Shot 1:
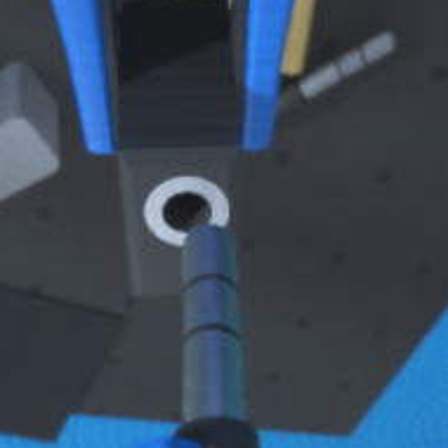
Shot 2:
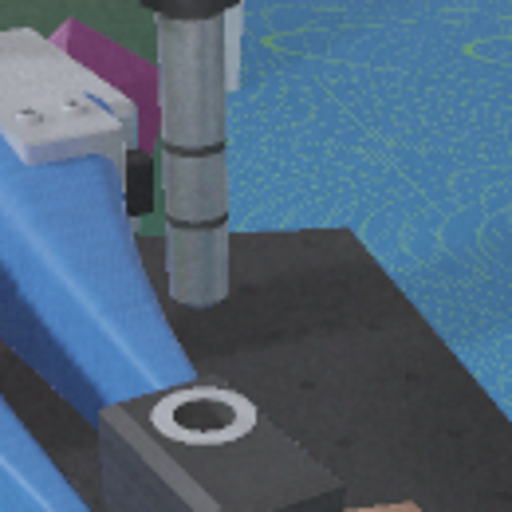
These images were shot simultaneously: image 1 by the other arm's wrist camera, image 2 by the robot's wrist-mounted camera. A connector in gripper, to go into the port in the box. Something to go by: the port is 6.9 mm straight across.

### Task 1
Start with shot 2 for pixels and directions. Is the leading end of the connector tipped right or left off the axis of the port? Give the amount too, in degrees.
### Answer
1° right
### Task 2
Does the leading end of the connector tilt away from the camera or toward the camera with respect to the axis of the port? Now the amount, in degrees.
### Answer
0°
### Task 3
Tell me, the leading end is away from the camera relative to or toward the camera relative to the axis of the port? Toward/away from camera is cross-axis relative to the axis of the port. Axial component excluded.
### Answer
away
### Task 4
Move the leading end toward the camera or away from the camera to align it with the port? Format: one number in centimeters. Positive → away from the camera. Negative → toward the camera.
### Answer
-0.58
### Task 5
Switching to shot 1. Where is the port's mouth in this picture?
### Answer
(187, 212)
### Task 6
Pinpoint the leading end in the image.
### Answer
(208, 239)
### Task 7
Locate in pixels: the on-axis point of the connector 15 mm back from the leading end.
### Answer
(211, 332)
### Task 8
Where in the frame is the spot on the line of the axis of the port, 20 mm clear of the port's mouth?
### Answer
(191, 326)
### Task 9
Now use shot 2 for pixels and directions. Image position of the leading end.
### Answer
(199, 298)
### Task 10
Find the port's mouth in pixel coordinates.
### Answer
(204, 415)
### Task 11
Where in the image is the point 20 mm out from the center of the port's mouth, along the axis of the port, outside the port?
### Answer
(202, 241)
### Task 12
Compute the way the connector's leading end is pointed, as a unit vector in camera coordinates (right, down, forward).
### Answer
[0.00, 0.77, 0.63]
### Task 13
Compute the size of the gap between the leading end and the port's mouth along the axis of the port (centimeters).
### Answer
1.09
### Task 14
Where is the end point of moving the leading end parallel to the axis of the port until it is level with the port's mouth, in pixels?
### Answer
(200, 388)
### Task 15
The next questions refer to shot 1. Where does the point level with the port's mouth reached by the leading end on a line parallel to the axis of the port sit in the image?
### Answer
(205, 179)
